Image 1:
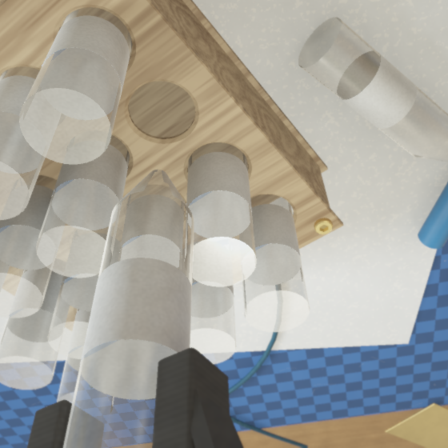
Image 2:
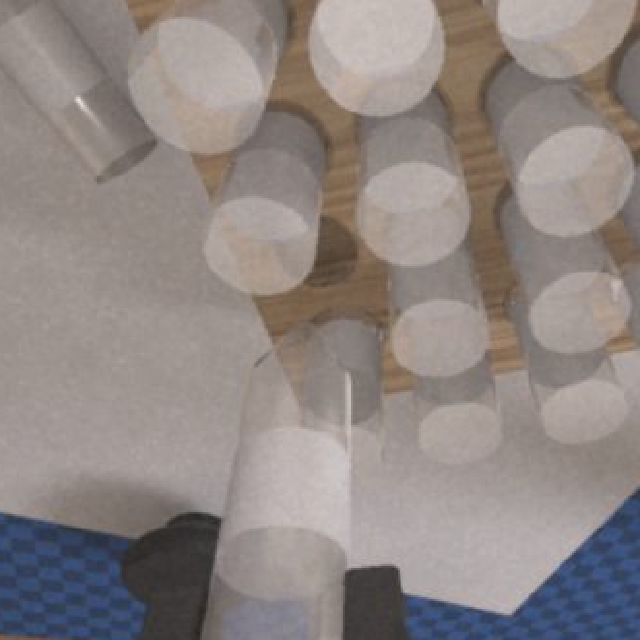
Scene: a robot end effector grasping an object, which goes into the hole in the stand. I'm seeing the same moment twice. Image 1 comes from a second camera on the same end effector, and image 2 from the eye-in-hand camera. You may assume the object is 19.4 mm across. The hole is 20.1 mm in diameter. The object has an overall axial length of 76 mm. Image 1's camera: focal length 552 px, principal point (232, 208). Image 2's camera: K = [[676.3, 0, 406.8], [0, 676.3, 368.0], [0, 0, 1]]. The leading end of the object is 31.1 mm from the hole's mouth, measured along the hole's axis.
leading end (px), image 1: (158, 176)
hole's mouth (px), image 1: (161, 112)
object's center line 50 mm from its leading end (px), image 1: (138, 339)
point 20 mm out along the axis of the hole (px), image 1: (157, 151)
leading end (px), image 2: (305, 330)
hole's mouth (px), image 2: (317, 255)
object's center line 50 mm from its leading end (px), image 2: (286, 527)
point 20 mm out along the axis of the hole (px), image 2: (312, 302)
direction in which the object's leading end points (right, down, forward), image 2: [-0.06, -0.65, 0.76]
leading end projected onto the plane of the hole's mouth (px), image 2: (314, 252)
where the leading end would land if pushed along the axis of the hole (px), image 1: (165, 113)
